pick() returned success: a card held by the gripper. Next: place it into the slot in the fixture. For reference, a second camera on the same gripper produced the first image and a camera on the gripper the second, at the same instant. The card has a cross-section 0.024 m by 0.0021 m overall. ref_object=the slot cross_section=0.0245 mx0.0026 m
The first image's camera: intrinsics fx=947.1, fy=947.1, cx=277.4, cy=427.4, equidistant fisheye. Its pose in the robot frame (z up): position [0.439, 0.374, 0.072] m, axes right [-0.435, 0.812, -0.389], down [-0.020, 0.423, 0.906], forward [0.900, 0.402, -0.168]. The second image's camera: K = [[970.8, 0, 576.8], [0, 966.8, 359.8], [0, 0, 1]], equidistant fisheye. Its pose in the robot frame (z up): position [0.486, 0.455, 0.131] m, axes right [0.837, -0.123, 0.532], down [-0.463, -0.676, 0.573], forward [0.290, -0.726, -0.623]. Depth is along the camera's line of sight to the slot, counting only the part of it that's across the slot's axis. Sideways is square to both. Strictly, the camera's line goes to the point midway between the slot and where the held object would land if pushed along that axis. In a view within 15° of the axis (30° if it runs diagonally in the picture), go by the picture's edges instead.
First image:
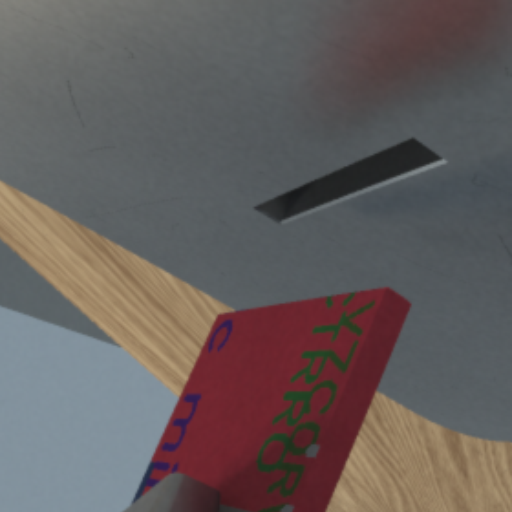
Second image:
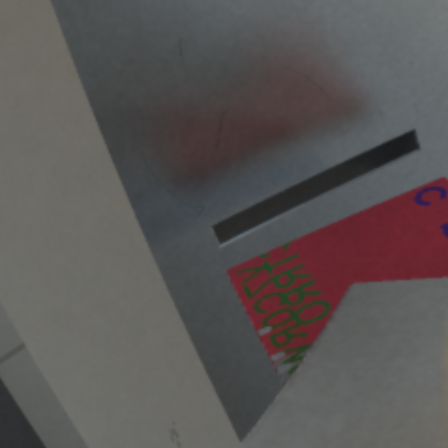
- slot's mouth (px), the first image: [336, 187]
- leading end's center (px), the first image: [301, 307]
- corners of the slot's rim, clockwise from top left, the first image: [255, 208], [413, 139], [443, 161], [279, 223]
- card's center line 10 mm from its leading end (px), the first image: [246, 432]
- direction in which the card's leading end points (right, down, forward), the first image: [0.39, -0.90, 0.18]
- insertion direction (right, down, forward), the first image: [0.39, -0.91, 0.17]
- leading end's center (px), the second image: [339, 228]
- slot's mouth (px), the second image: [317, 186]
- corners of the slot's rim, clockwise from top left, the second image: [212, 227], [413, 130], [419, 149], [220, 245]
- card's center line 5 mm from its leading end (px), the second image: [357, 253]
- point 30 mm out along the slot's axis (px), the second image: [435, 340]
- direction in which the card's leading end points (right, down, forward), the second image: [-0.53, -0.58, 0.62]
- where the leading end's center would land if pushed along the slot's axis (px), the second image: [306, 184]
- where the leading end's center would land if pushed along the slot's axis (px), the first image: [353, 190]
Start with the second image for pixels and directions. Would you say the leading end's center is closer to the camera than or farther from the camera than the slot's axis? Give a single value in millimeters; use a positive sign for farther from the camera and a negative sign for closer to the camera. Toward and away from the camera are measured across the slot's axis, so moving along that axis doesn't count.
-1.1
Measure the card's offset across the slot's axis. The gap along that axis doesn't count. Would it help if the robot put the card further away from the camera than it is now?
Yes
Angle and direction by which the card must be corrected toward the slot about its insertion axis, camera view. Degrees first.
3° counterclockwise
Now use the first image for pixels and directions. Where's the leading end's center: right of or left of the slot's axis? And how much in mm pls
1.2 mm right
